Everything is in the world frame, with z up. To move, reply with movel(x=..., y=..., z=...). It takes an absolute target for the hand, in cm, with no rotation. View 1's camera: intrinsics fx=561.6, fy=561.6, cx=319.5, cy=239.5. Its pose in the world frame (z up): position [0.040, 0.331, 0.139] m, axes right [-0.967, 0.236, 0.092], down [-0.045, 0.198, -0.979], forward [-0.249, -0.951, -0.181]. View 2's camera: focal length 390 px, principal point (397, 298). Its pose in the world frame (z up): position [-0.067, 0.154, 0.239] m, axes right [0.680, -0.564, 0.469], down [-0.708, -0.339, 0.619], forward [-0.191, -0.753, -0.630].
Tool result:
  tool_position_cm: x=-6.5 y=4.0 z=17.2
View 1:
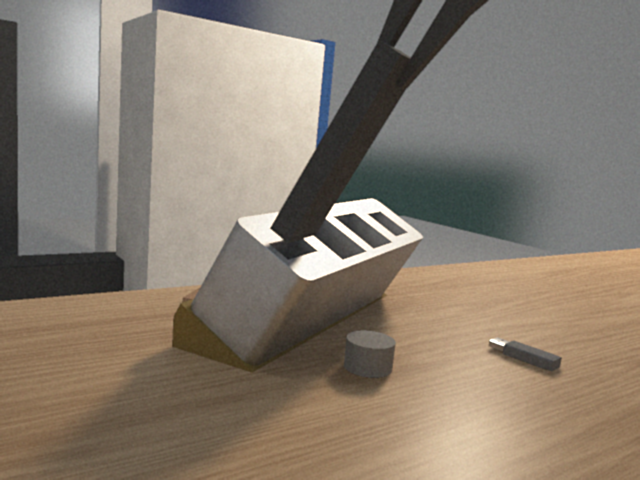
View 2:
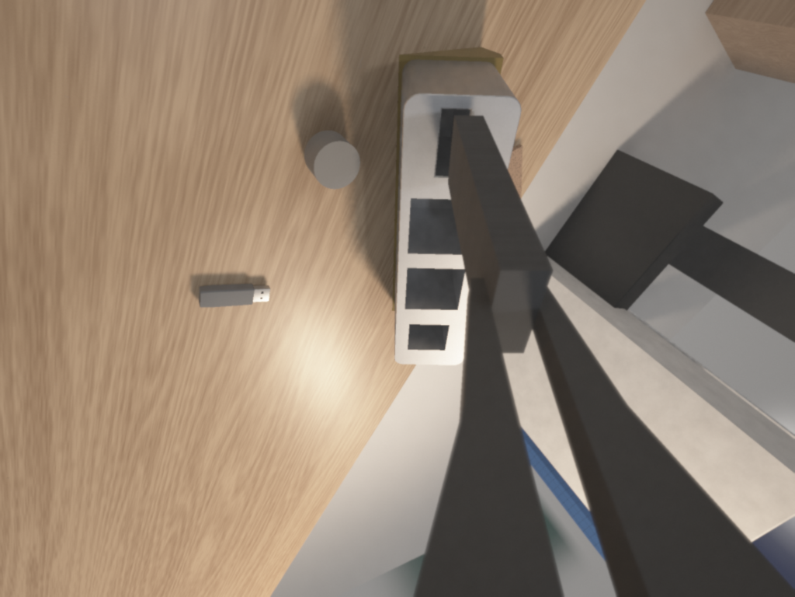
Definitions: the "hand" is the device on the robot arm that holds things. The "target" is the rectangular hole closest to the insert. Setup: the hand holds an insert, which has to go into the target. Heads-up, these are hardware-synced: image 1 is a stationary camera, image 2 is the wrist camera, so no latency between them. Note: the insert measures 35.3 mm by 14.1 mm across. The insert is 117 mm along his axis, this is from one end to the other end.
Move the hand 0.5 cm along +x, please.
movel(x=-6.0, y=4.0, z=17.2)
